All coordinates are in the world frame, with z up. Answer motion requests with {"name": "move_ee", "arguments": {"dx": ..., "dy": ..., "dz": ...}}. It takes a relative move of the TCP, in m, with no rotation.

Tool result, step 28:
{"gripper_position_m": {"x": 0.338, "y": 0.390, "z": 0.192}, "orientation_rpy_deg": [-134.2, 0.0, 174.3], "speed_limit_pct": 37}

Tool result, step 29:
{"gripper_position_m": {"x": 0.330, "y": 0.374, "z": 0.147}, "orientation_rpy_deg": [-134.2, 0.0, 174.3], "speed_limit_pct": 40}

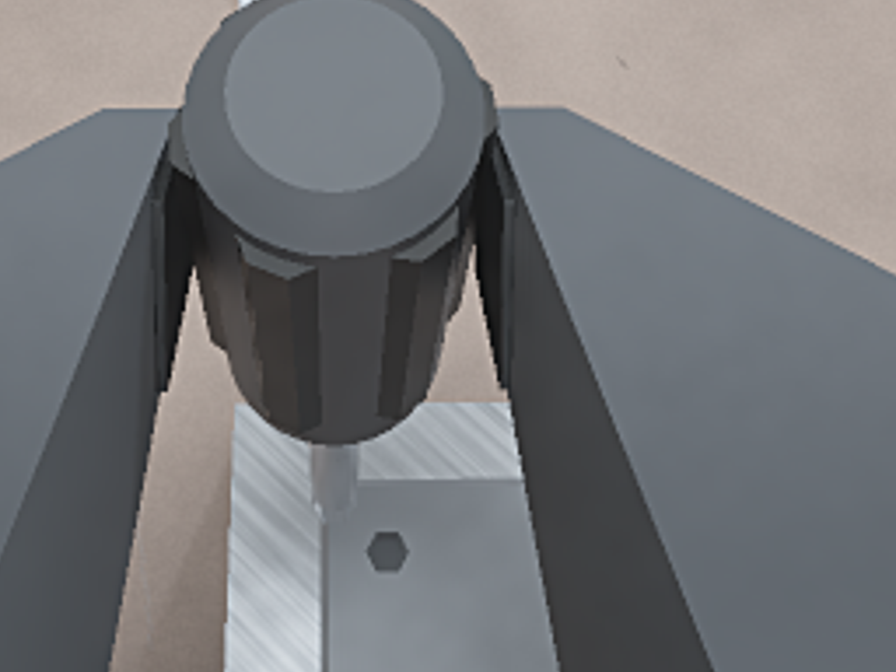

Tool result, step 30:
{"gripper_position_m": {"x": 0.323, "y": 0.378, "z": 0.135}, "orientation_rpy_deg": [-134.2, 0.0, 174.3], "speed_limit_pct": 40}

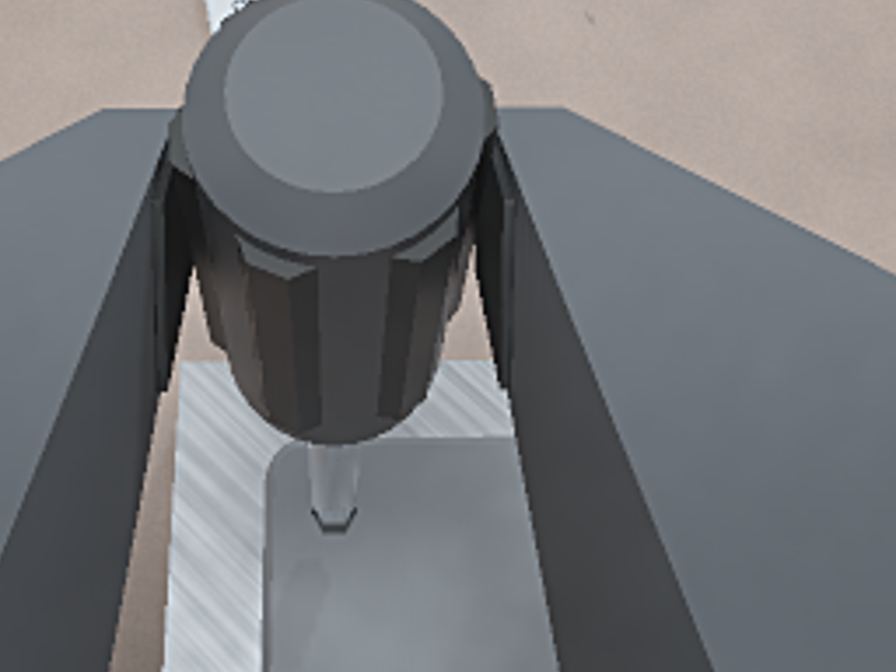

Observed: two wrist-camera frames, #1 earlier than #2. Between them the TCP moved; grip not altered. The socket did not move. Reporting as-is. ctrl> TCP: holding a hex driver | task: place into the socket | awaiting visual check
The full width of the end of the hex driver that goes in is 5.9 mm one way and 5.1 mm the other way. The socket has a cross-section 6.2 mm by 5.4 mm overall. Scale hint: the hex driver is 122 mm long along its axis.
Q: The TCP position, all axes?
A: {"x": 0.323, "y": 0.378, "z": 0.135}
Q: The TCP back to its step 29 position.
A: {"name": "move_ee", "arguments": {"dx": 0.007, "dy": -0.004, "dz": 0.012}}
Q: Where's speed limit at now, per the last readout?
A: 40%
